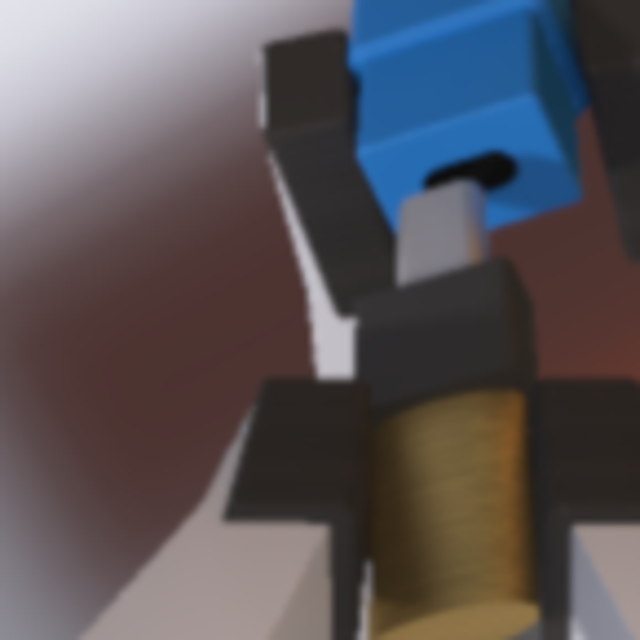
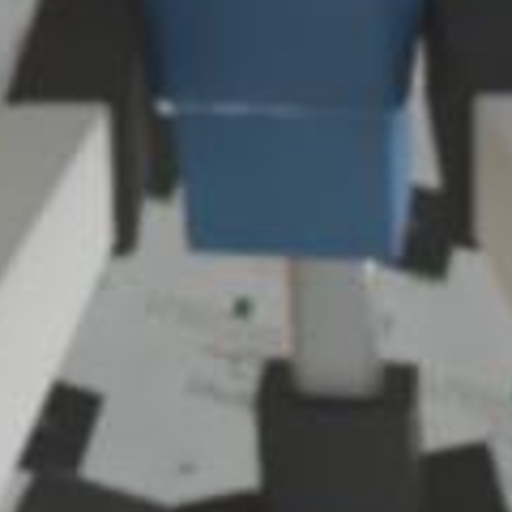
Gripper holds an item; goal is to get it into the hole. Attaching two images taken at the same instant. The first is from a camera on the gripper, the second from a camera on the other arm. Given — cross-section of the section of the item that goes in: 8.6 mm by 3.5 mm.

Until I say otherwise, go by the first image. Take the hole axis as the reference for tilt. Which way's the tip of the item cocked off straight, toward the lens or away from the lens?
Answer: Toward
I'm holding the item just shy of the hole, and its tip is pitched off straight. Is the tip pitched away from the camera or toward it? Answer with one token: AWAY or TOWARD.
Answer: TOWARD
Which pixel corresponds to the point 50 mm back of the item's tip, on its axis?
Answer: (452, 611)
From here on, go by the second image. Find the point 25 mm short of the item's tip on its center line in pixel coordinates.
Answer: (341, 472)
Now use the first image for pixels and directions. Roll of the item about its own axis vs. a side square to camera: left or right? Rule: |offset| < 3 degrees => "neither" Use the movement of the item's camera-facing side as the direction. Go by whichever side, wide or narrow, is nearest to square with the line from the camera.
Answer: Left
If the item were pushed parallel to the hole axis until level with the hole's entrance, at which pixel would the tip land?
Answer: (441, 167)
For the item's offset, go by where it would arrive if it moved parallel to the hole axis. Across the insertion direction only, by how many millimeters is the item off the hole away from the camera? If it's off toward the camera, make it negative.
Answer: -1 mm
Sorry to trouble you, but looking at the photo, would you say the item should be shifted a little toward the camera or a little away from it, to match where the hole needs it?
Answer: away
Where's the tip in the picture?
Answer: (441, 201)
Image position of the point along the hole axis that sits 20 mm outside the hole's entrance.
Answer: (471, 307)
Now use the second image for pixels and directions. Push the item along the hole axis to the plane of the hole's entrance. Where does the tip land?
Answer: (328, 199)
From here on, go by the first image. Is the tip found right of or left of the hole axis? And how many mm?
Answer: Left, 3 mm
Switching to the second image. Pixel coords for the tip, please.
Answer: (331, 250)
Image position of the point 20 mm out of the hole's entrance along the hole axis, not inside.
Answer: (312, 388)
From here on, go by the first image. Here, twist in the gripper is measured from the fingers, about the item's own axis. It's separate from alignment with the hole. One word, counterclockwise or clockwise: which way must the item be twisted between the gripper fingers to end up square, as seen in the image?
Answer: clockwise
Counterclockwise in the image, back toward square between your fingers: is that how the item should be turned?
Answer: No
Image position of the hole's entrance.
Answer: (470, 177)
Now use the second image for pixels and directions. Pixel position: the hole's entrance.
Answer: (301, 213)
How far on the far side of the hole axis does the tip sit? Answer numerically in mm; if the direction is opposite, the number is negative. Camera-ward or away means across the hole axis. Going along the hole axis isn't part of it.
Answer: 2
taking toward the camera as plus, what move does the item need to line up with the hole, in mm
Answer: +2 mm
